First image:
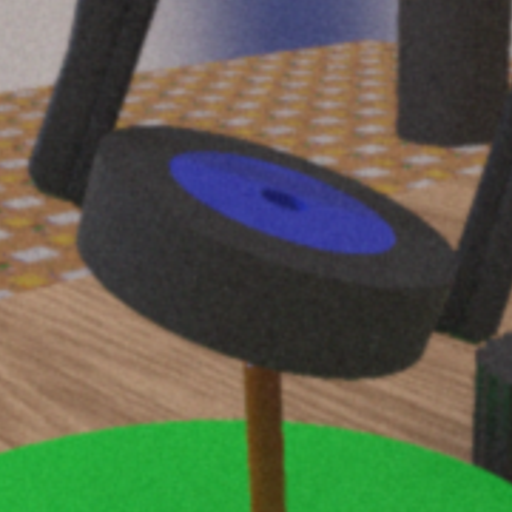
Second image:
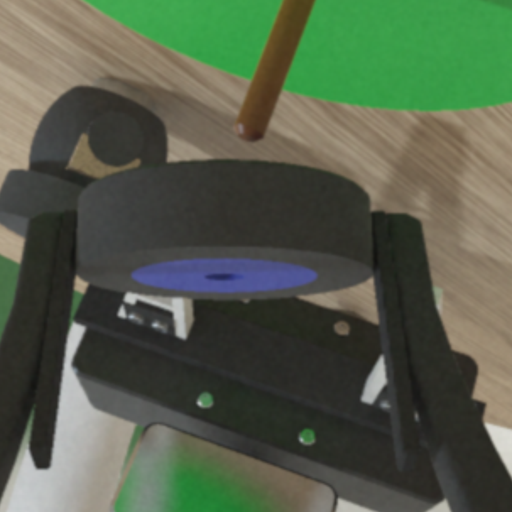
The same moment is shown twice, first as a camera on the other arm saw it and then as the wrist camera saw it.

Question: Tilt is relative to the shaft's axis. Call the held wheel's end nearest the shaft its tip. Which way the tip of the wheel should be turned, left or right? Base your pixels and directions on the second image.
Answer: It should be turned to the right.

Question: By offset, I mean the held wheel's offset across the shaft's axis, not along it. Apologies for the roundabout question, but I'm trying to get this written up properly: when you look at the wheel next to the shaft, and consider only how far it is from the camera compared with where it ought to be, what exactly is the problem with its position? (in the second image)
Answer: It's too far from the camera
